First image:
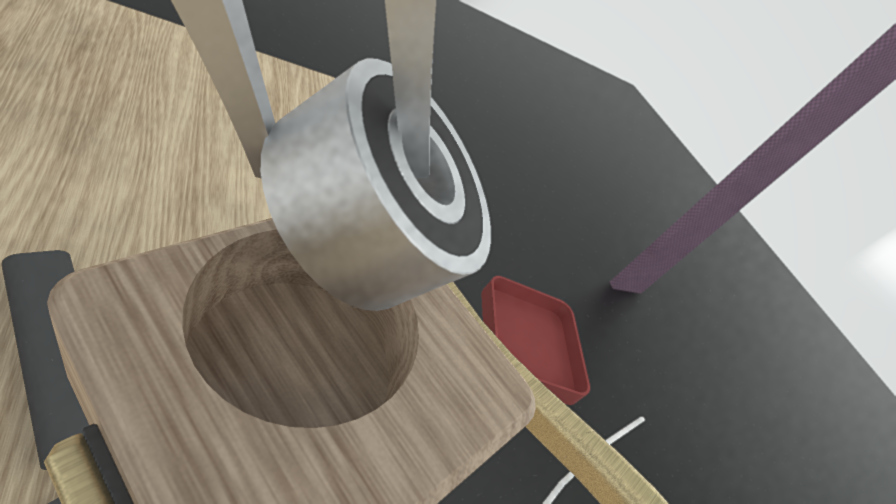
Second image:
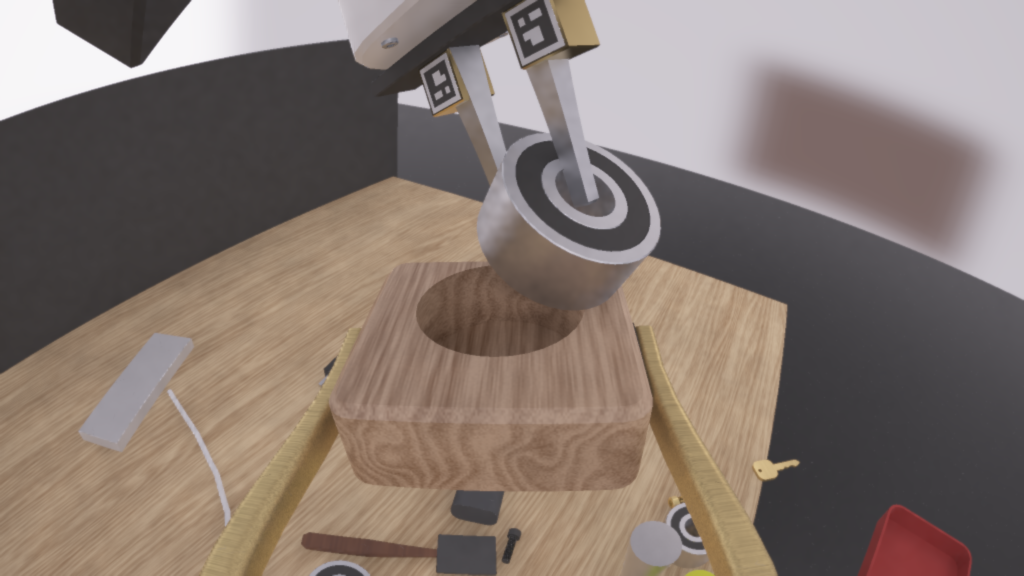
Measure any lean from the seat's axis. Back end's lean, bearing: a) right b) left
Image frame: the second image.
a

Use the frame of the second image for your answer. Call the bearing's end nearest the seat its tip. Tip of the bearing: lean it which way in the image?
Right

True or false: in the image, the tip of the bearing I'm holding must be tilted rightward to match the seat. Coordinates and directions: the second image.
True

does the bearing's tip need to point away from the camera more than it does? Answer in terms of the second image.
no

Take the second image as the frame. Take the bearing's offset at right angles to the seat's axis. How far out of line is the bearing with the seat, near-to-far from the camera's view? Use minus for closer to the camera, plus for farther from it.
+13.4 mm

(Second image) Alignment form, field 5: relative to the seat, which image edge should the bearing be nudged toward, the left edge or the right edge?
Left edge

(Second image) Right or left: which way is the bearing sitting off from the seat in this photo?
right
